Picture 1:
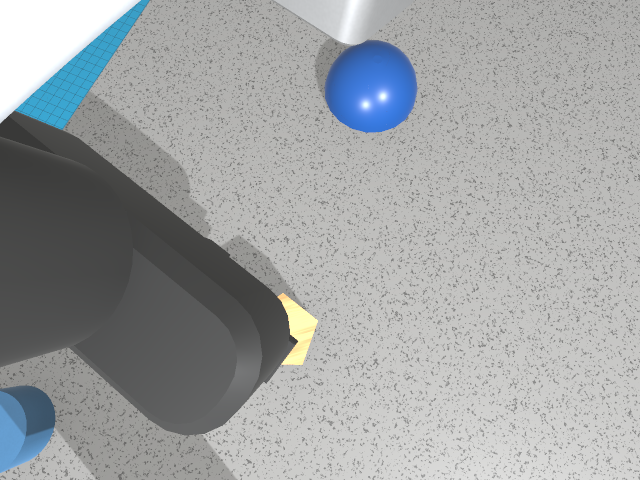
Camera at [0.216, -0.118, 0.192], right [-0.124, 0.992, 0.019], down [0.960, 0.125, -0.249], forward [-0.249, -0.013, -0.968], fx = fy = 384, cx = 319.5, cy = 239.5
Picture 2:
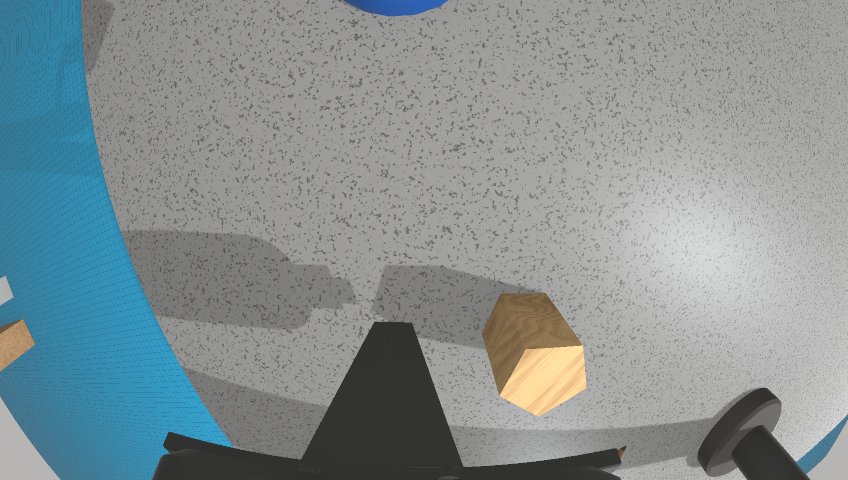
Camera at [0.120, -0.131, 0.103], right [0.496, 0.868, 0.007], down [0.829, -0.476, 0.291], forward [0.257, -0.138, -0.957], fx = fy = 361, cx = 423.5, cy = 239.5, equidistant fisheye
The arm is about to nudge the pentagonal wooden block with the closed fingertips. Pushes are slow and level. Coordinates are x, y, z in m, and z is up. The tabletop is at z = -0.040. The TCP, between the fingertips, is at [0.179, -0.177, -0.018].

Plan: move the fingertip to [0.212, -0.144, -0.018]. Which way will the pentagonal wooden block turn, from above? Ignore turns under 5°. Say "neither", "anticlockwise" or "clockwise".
anticlockwise

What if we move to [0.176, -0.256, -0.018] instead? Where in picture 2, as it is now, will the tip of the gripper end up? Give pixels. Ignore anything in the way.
[251, 389]
